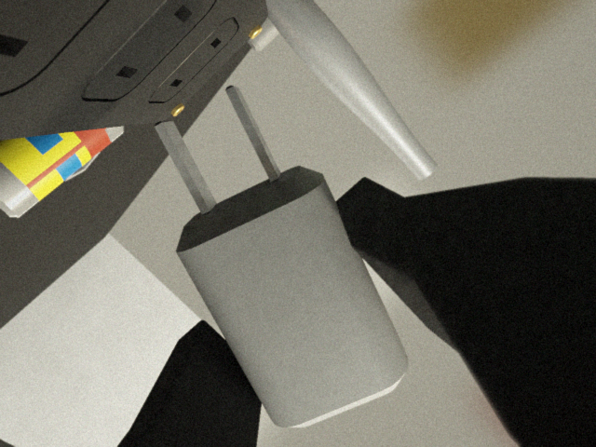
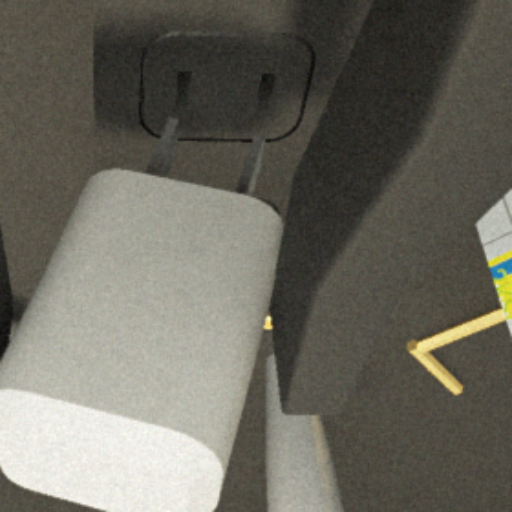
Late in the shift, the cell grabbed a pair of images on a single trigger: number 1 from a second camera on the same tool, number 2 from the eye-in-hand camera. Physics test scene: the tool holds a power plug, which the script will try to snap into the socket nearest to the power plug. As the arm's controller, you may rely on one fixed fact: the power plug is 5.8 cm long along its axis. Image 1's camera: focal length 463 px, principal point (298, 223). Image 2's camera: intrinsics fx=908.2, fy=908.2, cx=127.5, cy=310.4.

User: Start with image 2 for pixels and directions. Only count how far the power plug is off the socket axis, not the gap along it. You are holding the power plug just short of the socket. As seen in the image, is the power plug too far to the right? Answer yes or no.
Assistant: No
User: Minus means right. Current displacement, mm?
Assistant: 2 mm
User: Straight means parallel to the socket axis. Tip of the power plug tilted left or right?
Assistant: Right
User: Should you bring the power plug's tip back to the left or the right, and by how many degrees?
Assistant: The left, 17°
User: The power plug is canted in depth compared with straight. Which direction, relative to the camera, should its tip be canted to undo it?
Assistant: Toward the camera
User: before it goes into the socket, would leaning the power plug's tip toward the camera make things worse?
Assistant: no
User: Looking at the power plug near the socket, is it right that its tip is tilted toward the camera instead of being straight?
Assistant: No
